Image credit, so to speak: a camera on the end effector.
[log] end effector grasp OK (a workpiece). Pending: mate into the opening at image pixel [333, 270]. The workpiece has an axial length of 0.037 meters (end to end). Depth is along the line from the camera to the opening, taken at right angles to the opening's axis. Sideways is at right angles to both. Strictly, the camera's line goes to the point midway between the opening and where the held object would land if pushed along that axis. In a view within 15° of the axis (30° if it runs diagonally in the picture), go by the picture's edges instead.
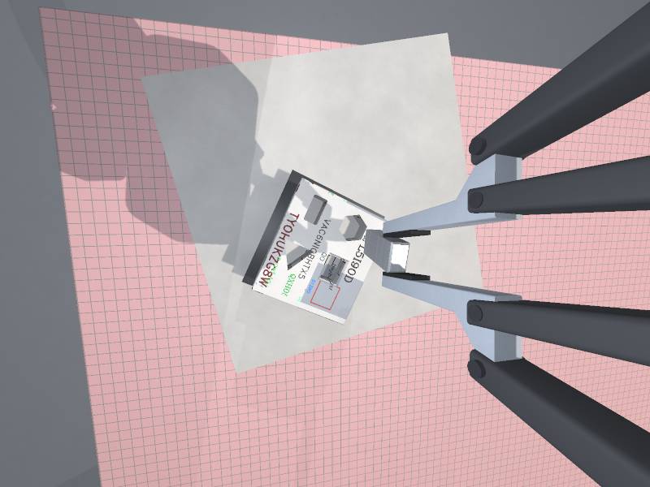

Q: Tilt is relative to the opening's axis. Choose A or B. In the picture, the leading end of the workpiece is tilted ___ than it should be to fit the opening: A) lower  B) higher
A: B

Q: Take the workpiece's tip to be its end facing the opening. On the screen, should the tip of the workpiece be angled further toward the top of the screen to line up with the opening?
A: No

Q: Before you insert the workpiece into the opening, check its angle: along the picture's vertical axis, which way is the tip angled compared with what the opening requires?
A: Up

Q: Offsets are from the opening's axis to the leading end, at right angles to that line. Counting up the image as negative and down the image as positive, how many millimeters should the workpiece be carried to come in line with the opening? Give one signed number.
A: +28.8 mm

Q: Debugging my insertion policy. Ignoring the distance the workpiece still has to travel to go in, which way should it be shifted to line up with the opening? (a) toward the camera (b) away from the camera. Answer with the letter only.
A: a

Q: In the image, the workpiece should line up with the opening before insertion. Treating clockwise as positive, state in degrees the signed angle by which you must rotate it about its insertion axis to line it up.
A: +22°

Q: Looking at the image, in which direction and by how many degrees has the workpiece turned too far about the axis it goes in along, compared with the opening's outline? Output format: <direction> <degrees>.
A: counterclockwise 22
